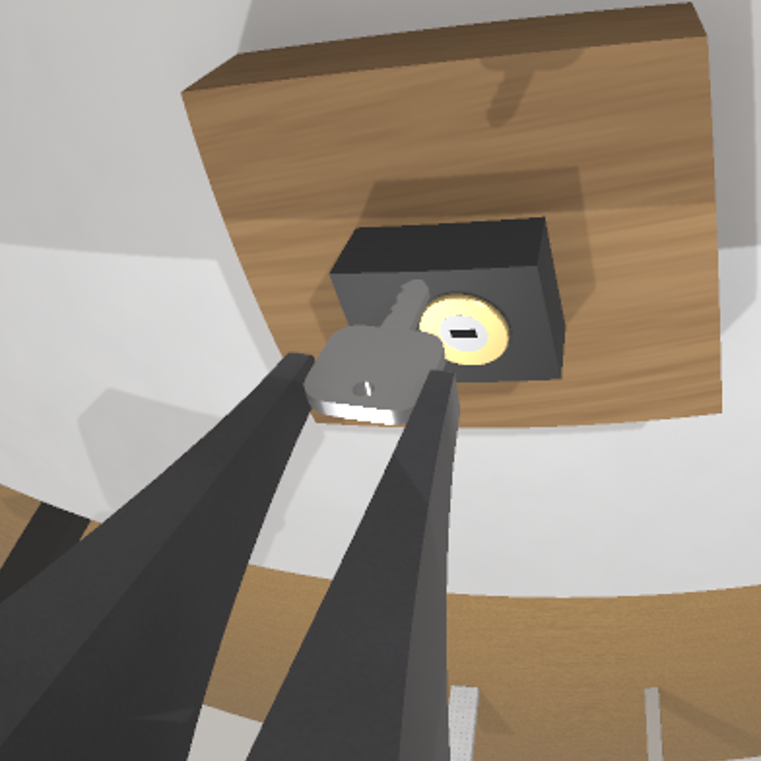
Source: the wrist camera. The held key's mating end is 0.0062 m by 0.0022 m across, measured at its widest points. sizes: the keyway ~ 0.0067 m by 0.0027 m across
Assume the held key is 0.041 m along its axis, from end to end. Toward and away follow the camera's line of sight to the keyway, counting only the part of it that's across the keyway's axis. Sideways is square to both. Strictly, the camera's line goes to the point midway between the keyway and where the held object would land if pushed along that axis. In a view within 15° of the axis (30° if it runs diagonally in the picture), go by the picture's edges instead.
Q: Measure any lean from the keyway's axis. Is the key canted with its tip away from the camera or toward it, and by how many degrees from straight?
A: Tip away from the camera, 4°

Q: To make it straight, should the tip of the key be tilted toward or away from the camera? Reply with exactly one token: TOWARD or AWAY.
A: TOWARD

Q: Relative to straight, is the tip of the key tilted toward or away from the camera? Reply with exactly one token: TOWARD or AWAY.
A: AWAY

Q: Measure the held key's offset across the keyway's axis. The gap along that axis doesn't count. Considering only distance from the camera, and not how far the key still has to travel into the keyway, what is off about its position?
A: It is too close to the camera

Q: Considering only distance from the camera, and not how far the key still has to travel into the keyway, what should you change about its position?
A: Move it farther from the camera

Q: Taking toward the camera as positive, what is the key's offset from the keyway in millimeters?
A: 19.8 mm

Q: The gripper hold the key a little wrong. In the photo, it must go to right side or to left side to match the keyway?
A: Right side

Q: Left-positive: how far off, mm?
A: 13.2 mm

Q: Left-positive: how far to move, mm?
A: -13.2 mm

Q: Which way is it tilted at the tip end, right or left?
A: right
